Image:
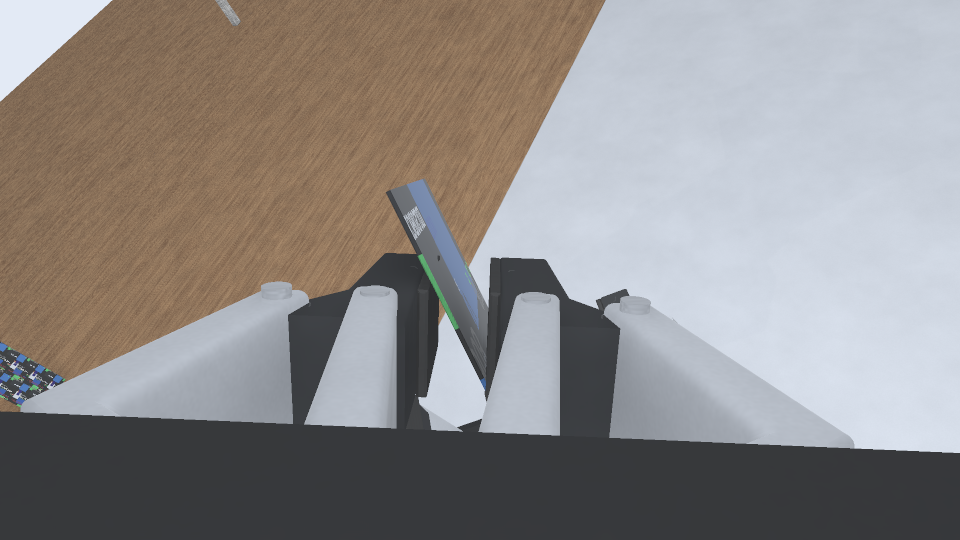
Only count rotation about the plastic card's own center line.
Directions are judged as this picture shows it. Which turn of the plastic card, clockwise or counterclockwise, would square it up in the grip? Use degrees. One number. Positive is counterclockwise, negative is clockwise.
-28

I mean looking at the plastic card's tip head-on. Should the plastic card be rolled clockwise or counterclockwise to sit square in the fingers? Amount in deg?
28° counterclockwise

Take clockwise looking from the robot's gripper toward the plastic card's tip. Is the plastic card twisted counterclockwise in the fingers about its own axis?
Yes

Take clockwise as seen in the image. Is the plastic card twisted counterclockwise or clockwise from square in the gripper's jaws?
Counterclockwise

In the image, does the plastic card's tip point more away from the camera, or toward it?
Away
